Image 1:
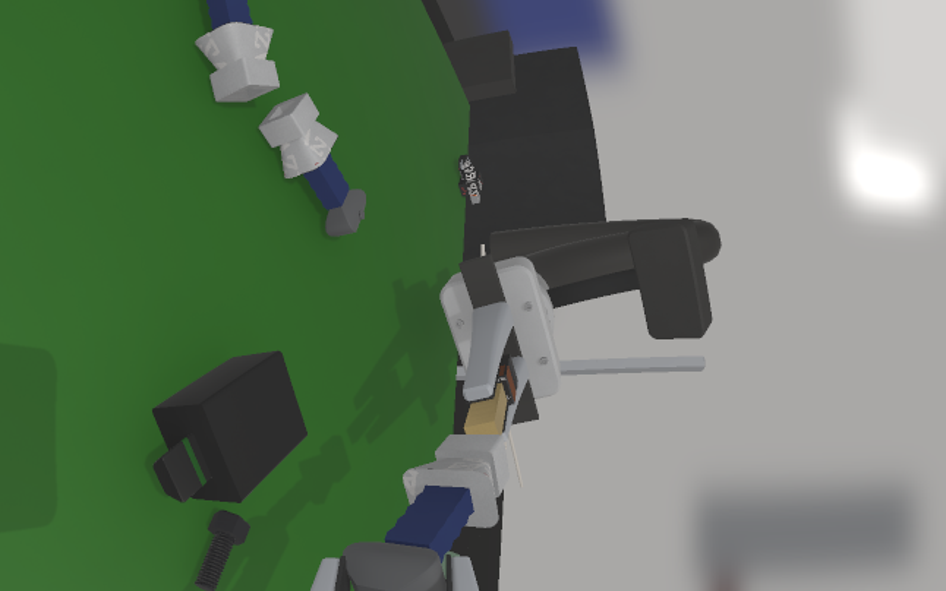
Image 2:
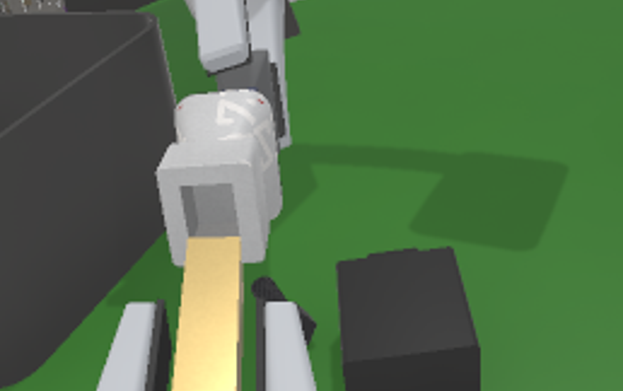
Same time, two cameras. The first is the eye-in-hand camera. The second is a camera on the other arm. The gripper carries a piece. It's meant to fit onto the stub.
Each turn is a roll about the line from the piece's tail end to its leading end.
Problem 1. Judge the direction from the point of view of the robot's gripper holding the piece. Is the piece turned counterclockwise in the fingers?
yes
